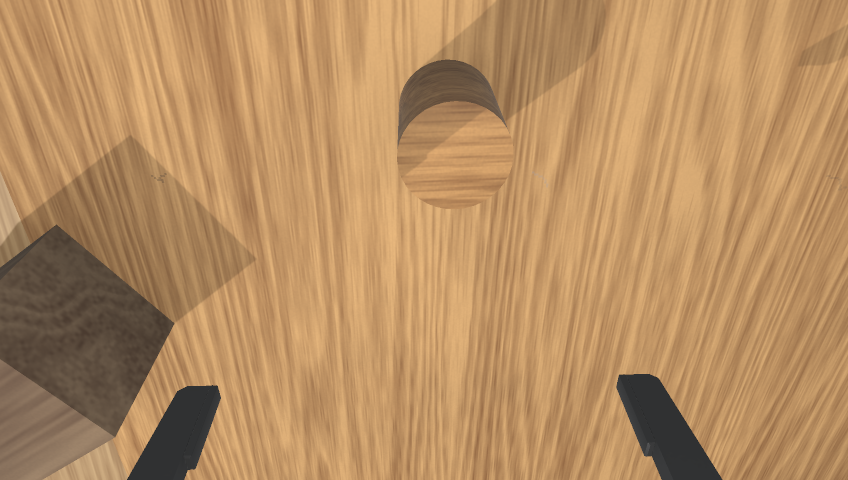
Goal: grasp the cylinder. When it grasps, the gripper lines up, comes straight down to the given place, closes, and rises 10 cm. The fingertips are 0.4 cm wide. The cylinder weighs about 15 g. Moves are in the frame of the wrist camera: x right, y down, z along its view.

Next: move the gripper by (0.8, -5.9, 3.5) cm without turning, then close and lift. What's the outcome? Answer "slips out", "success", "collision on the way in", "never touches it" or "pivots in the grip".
success
